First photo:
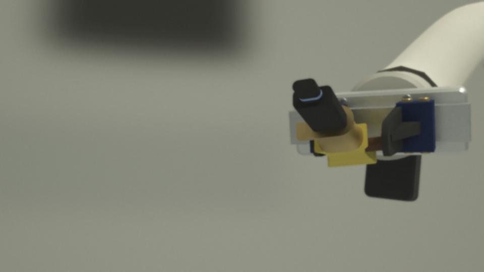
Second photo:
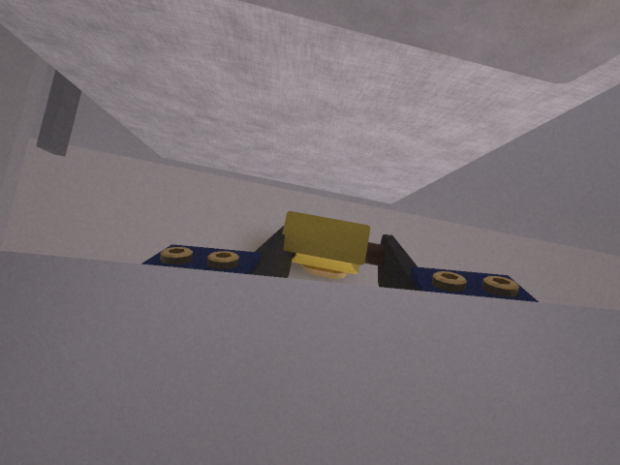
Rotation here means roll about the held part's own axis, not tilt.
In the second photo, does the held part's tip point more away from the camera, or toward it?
away
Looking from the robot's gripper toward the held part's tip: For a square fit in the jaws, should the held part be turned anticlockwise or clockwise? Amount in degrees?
anticlockwise, 6 deg
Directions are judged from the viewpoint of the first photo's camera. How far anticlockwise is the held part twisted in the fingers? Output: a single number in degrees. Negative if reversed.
6
